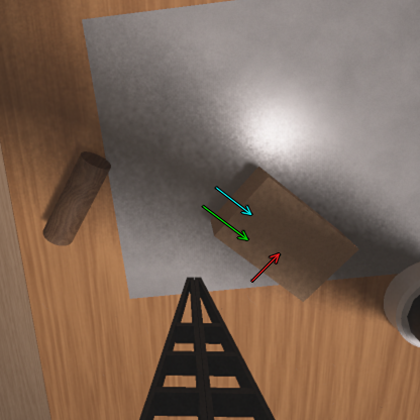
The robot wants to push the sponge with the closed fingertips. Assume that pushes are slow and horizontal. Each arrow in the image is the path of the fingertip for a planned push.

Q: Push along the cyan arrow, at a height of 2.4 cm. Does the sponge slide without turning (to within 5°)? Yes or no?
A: Yes
